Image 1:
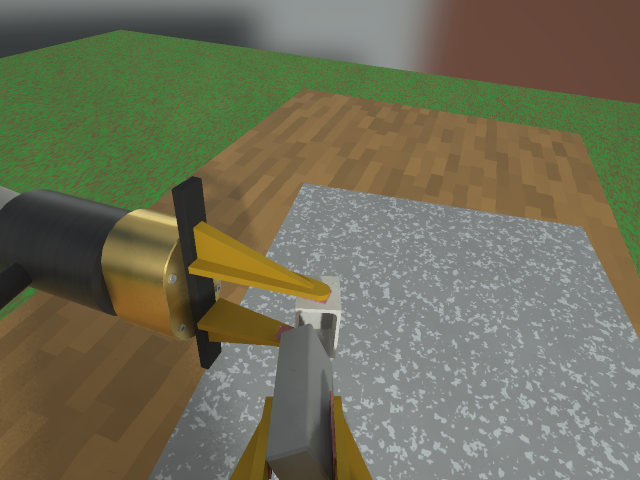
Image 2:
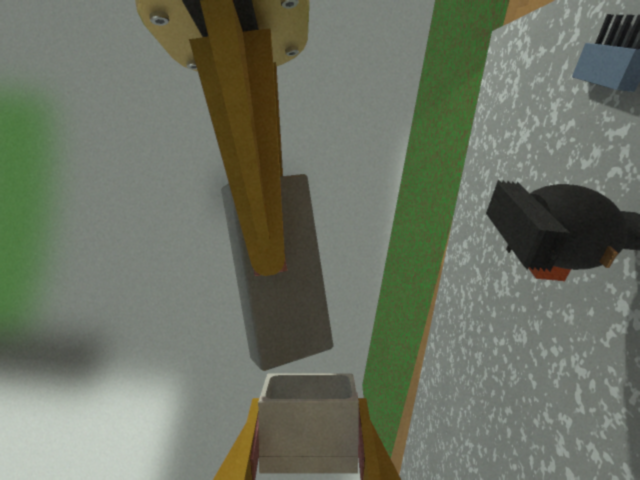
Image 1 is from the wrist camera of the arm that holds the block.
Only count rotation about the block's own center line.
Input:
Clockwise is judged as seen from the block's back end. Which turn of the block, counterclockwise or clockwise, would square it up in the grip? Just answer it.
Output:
clockwise
